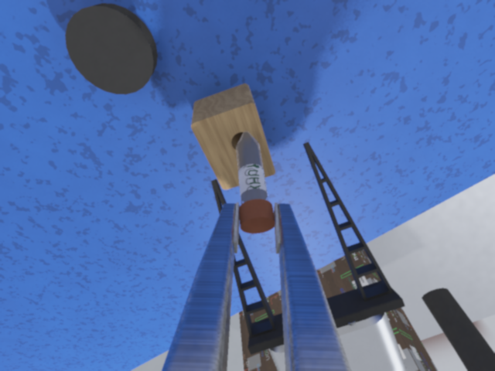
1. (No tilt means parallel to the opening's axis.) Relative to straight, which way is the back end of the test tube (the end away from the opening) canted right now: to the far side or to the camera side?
Far side
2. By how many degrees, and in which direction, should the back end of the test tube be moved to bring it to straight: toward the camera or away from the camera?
13.9°, toward the camera
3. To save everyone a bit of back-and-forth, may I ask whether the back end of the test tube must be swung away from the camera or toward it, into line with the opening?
Toward
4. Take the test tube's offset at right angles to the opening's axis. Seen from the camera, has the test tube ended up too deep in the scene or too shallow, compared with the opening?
Too shallow
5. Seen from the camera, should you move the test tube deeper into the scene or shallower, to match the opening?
Deeper
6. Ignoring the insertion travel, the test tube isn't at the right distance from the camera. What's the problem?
It's too close to the camera.
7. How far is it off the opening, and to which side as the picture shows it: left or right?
3.4 mm to the right
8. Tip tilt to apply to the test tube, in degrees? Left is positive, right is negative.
+3.4°
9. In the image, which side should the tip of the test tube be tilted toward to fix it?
Left
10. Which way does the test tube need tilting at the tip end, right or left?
Left
